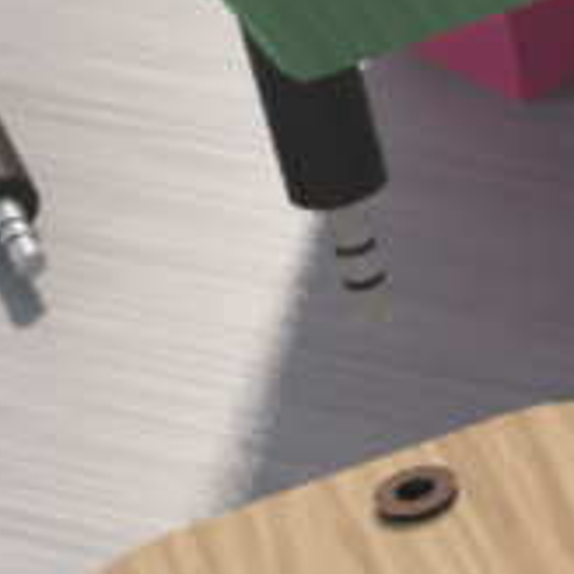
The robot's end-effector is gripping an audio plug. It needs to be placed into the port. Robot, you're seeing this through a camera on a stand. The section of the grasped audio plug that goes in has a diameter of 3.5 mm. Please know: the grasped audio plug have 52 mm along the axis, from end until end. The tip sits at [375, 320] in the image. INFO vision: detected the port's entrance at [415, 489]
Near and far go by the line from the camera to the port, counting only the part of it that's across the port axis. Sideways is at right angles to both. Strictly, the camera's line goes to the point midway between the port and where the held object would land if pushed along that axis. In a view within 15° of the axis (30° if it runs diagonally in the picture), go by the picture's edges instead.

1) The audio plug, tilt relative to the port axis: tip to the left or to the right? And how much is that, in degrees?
0.0°
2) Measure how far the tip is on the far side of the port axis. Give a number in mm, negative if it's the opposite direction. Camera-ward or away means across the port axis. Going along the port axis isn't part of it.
0.5
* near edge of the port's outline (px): [418, 500]
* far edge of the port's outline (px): [412, 479]
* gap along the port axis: 18.2 mm
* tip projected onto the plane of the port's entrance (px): [420, 485]
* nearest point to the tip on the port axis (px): [369, 324]
